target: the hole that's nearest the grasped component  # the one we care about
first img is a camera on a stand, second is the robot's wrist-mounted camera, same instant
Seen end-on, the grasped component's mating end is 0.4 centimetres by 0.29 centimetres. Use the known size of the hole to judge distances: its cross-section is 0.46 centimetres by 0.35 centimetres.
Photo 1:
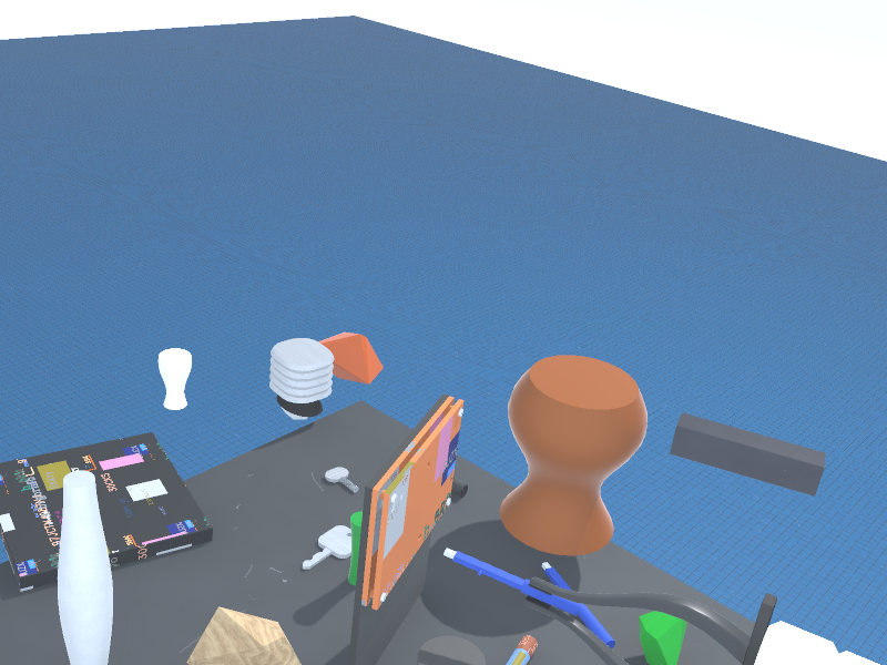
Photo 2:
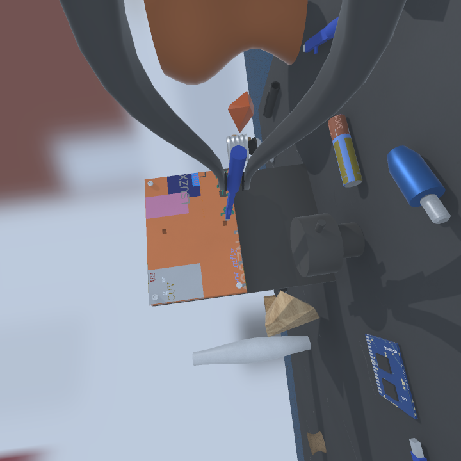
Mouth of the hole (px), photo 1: (420, 536)
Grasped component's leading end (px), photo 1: (445, 551)
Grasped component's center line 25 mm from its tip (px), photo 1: (484, 568)
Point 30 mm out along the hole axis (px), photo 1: (467, 552)
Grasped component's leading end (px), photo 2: (227, 218)
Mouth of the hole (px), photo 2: (225, 223)
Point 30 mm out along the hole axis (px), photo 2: (223, 209)
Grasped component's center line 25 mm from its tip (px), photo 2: (229, 204)
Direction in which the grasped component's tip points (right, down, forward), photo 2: [-0.08, 0.32, 0.94]
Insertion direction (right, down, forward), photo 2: [0.03, 0.31, 0.95]
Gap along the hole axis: 1.72 cm
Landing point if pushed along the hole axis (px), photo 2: (228, 225)
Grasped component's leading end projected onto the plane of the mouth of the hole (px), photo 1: (417, 542)

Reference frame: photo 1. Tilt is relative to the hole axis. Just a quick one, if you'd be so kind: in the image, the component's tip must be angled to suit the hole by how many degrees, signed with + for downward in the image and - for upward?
+5°

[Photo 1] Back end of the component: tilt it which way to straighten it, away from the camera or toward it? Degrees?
Toward the camera, 4°

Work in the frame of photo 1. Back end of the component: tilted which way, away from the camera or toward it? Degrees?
Away from the camera, 4°

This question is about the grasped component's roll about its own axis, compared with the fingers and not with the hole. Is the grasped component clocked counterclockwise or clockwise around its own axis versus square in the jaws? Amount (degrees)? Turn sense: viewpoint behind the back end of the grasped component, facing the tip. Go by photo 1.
Unclear from this view: probably between 10° clockwise and 41° counterclockwise. A closer look or another angle would help.

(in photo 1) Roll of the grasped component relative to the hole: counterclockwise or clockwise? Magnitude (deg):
Unclear from this view: probably between 17° clockwise and 34° counterclockwise. A closer look or another angle would help.

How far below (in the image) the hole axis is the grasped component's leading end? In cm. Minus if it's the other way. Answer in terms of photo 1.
0.33

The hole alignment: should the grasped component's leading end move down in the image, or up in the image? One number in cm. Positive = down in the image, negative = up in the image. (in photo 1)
-0.33
